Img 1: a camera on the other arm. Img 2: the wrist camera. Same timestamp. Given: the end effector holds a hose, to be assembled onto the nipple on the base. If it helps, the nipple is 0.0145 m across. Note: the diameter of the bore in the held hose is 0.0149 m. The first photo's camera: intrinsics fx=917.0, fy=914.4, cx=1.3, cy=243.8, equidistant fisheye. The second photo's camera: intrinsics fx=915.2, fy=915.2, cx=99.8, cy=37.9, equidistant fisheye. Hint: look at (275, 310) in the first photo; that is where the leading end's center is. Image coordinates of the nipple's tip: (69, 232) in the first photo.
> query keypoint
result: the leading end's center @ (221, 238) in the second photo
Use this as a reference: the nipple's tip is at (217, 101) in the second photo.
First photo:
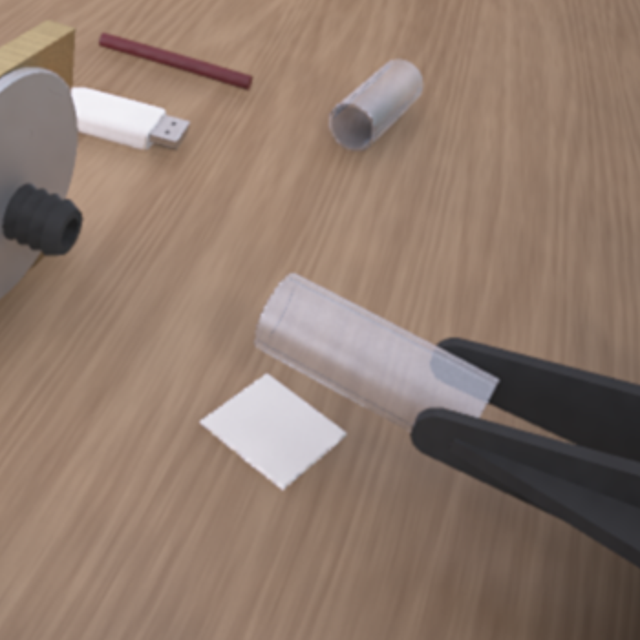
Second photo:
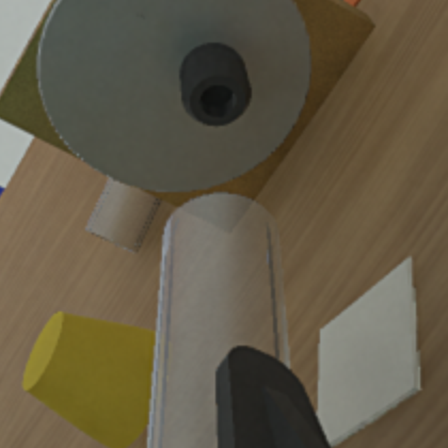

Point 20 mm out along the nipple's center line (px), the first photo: (145, 265)
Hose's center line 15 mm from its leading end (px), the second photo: (221, 306)
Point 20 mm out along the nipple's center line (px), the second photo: (225, 147)
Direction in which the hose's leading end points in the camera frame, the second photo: [0.10, -0.45, 0.89]
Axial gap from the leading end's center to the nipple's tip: 51 mm
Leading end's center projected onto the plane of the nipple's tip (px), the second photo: (201, 97)
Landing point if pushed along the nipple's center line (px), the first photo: (68, 222)
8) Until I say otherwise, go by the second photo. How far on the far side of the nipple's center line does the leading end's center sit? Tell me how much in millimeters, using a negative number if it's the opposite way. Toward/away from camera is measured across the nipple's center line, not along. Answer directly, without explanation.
-2
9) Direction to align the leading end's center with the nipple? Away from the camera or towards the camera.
Away
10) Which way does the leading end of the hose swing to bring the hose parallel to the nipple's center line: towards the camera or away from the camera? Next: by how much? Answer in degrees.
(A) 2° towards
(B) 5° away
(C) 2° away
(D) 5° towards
B
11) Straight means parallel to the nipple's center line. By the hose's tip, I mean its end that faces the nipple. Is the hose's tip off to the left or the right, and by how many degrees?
The right, 4°
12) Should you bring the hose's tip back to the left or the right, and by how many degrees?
The left, 4°
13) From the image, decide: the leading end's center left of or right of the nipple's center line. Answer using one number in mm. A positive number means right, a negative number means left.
-3
